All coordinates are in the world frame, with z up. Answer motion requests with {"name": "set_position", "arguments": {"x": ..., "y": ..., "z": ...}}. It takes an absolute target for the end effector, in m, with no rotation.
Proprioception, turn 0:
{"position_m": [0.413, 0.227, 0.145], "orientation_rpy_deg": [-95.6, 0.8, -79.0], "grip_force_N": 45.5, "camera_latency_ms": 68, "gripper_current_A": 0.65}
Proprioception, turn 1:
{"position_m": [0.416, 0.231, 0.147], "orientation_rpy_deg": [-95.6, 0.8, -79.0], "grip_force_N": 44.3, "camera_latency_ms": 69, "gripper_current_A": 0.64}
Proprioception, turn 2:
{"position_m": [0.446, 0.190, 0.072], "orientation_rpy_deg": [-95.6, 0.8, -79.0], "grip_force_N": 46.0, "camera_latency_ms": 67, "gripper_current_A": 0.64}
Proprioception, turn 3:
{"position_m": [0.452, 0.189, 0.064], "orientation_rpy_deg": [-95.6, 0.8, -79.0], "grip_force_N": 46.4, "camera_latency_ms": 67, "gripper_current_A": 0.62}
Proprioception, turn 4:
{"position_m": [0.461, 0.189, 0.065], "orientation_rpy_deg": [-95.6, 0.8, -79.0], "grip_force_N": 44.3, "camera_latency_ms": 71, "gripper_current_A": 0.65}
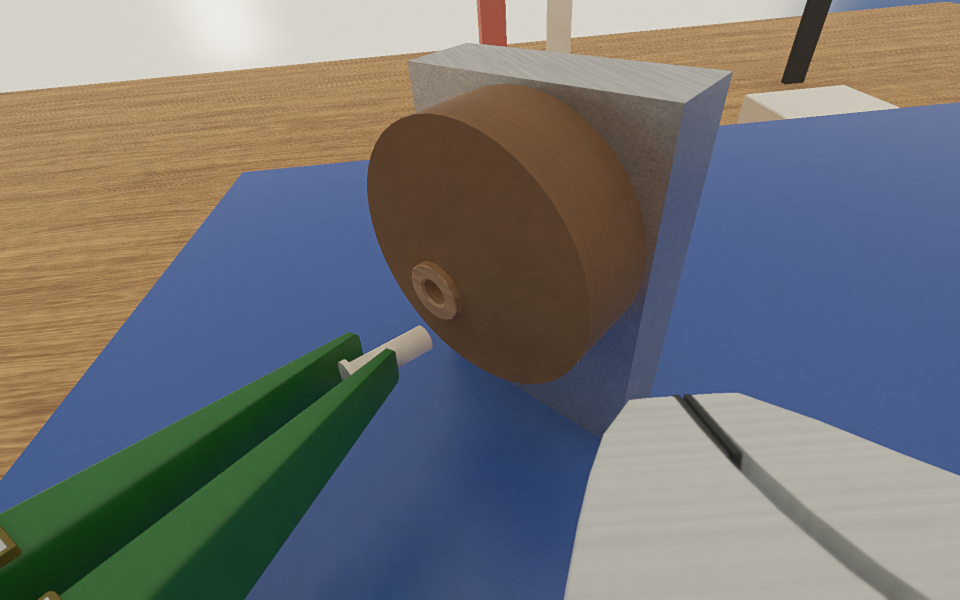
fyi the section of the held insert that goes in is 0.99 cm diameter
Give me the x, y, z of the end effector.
[0.461, 0.189, 0.065]
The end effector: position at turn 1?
[0.416, 0.231, 0.147]
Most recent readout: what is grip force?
44.3 N
